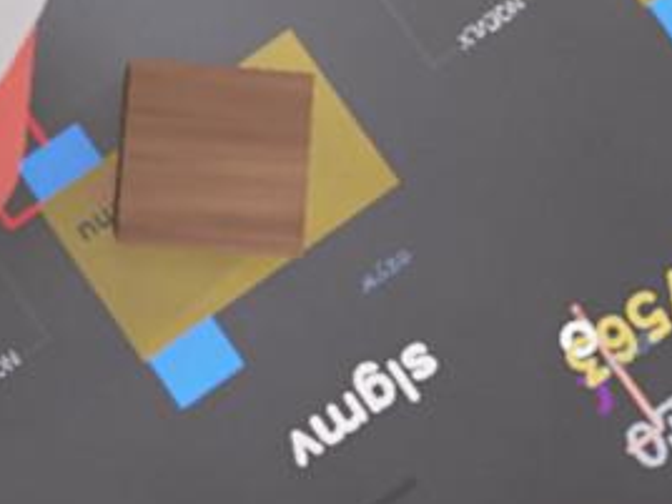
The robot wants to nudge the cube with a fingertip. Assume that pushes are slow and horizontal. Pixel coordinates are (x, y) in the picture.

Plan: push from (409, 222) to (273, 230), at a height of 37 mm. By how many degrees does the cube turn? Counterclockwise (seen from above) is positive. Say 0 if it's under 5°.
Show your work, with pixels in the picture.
In the picture, it goes mostly left.
The center of mass is at (204, 157). Projected to the push's height, it's at (212, 157).
The push's line passes below the center of mass.
Pushing left, below the center of mass, turns it clockwise.
Answer: -12
